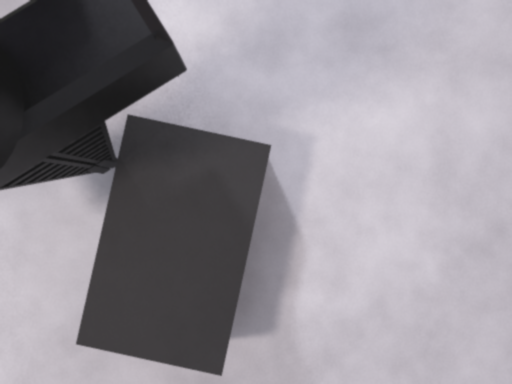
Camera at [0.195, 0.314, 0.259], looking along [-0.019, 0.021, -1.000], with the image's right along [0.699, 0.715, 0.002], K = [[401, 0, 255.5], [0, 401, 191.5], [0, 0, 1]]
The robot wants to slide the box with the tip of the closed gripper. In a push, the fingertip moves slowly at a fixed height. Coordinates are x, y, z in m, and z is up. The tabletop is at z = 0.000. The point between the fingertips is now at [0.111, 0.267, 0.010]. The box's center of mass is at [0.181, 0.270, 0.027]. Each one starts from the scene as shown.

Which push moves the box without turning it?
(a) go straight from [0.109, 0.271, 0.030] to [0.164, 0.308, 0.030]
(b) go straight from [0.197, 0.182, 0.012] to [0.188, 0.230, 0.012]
(b)

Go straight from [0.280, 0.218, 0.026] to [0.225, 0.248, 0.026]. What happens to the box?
It slides along with almost no turn.

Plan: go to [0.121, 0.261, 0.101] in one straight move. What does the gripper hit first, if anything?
Nothing

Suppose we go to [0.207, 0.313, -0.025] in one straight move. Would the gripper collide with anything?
Yes.

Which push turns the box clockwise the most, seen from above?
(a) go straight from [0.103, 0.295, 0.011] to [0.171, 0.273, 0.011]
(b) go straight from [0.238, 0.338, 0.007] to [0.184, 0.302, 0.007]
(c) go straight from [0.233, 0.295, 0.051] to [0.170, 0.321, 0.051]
(a)
